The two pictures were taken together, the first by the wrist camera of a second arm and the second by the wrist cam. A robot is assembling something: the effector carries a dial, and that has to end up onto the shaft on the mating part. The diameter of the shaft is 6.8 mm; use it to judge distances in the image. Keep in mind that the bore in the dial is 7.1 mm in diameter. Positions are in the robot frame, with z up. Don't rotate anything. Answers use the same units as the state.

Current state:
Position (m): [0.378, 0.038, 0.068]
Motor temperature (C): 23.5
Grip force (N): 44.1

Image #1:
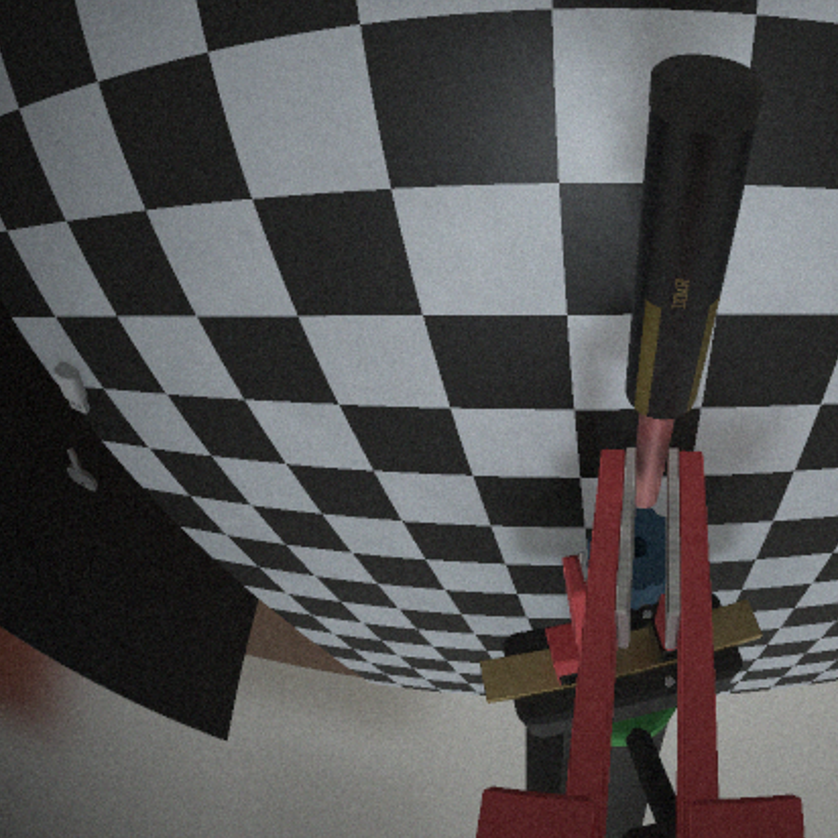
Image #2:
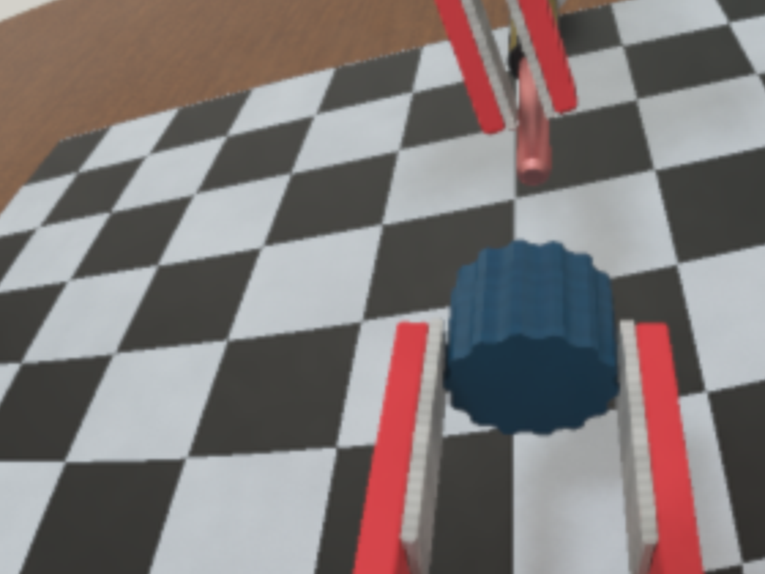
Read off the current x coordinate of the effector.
0.378
